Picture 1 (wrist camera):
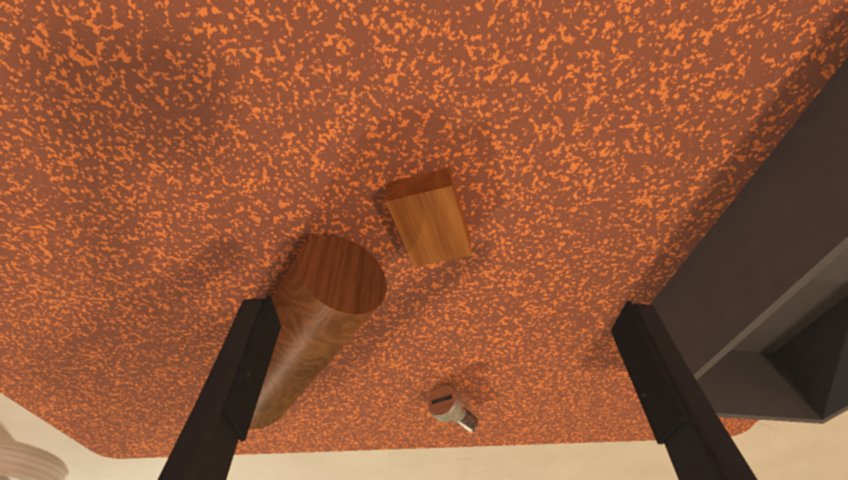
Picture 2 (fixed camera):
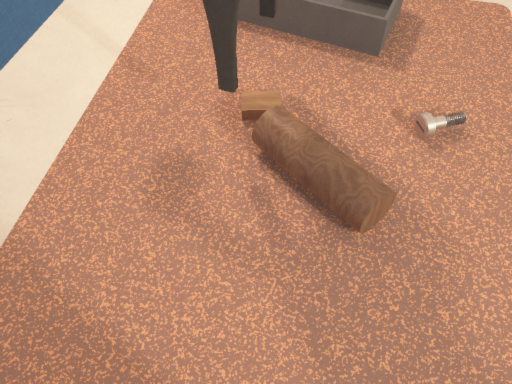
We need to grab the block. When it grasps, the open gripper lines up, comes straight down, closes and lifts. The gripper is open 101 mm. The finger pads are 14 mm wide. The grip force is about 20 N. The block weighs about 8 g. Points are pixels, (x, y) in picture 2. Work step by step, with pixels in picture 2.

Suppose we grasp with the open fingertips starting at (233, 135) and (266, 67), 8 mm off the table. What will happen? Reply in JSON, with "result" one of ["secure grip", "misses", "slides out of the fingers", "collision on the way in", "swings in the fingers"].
Way in: clear.
The fingers overlap it by 5 mm from their tips.
Width at the pads: 27 mm
Once gripped, the pads press on it about 5° from head-on.
Weight: about 8 g
Center of mass: (261, 105), 13 mm horizontally from the middle of where it's gripped
The pads can hold that.
Answer: {"result": "secure grip"}
